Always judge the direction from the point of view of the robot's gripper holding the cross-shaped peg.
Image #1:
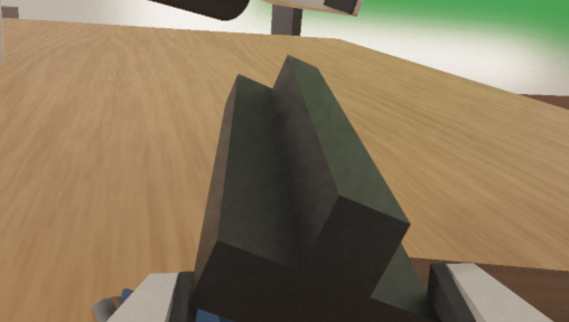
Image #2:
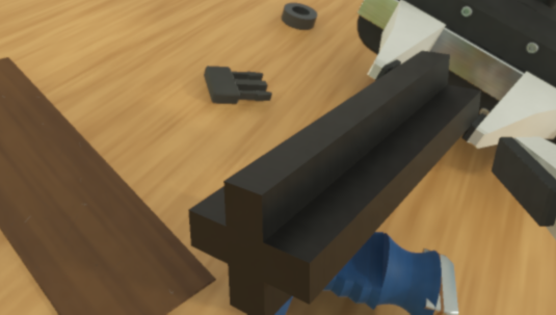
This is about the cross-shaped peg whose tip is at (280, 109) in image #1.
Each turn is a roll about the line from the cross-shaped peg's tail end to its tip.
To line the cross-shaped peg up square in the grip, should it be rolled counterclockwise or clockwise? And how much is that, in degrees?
counterclockwise, 25 degrees
